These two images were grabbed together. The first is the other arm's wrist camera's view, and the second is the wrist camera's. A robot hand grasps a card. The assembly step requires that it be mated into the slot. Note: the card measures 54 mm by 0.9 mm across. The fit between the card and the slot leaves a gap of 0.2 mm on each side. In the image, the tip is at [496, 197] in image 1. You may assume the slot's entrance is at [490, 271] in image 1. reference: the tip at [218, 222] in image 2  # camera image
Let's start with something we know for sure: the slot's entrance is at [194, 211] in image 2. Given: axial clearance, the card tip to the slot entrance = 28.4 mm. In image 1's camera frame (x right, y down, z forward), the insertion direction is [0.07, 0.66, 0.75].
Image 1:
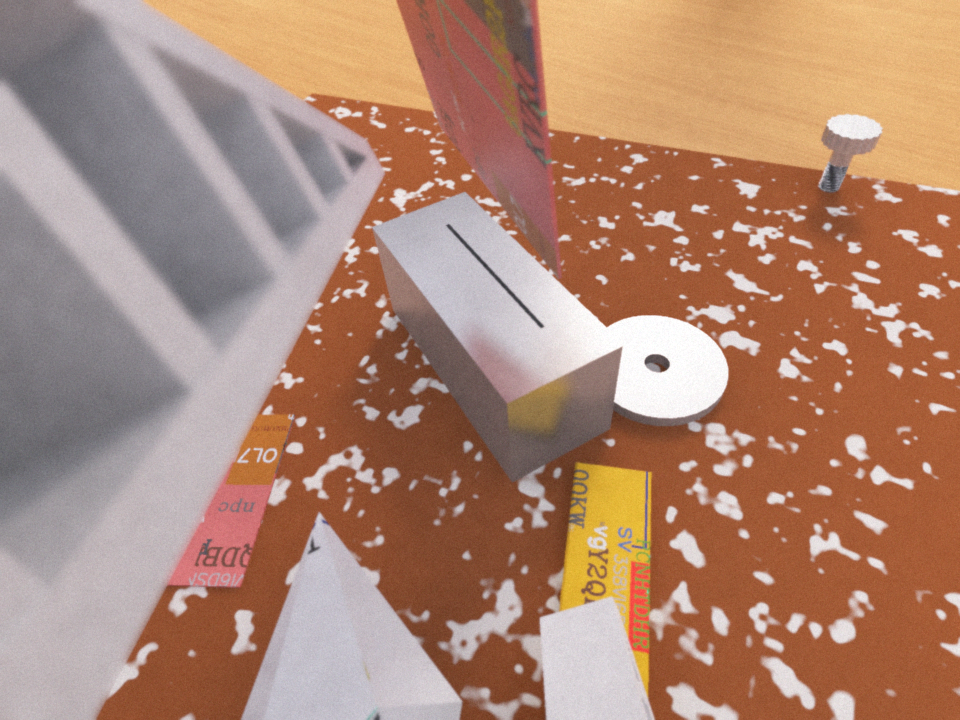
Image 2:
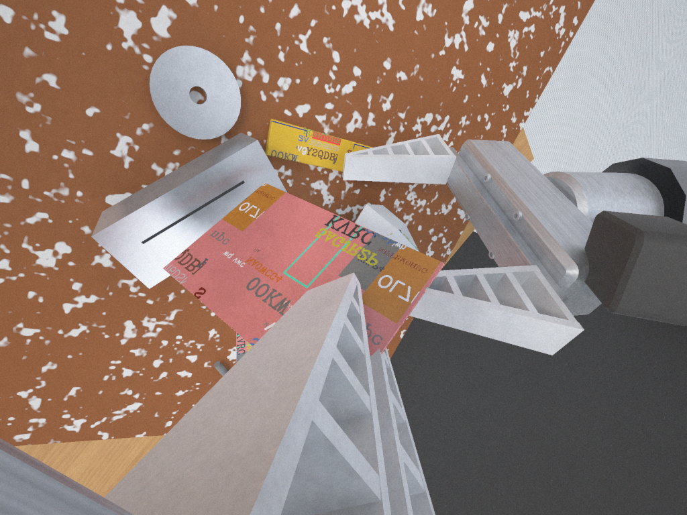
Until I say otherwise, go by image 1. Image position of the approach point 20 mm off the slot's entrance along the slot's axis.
[485, 212]

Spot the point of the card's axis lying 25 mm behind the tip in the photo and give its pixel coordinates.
[479, 128]

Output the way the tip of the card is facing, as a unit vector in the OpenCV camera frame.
[0.17, 0.30, 0.94]

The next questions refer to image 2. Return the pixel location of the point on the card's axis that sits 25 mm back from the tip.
[256, 246]

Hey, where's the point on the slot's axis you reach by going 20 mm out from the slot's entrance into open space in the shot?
[199, 224]

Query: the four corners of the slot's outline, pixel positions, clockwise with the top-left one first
[143, 240], [241, 181], [243, 183], [145, 242]

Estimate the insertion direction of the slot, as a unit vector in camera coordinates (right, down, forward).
[-0.47, -0.41, 0.78]

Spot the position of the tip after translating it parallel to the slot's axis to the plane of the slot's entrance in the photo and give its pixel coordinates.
[208, 203]

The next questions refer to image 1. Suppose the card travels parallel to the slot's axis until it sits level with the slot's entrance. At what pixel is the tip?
[502, 285]

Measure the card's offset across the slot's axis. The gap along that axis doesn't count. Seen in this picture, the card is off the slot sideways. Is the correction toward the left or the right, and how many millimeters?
Toward the left, 3.1 mm

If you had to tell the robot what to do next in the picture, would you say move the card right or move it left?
I'd say move it left.

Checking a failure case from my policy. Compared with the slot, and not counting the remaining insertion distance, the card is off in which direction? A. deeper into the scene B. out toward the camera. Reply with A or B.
B

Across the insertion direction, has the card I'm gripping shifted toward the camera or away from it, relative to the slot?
It has shifted toward the camera.

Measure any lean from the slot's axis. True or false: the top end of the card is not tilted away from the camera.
True

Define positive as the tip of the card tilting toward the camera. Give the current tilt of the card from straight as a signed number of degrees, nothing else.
-23

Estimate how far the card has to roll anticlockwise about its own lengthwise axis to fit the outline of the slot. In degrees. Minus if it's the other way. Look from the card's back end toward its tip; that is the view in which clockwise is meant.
0

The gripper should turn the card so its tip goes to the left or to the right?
So the tip goes to the left.

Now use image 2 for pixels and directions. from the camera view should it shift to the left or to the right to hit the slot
to the left

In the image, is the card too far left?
No
